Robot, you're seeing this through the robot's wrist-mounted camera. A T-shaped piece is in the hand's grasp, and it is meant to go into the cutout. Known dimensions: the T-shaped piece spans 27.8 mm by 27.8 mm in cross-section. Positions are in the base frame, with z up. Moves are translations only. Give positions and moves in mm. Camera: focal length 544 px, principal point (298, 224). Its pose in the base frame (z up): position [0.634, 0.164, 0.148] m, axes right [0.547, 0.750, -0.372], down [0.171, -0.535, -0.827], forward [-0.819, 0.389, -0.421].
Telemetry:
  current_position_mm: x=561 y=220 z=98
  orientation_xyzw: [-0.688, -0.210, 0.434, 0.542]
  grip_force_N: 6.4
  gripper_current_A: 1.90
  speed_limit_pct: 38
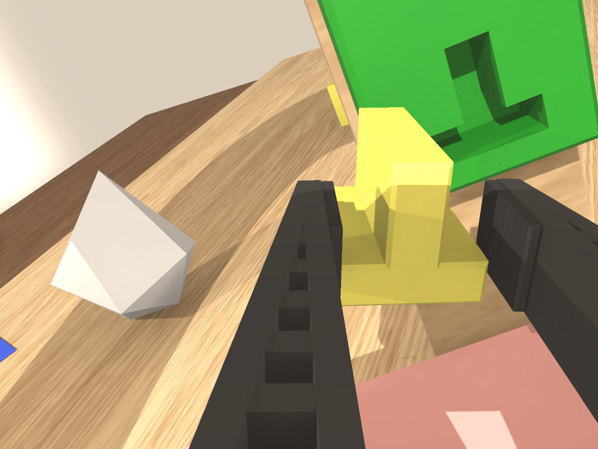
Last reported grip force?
6.4 N
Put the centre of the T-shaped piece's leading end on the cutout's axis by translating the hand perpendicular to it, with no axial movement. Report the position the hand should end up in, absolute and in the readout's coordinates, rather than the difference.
x=577 y=244 z=102
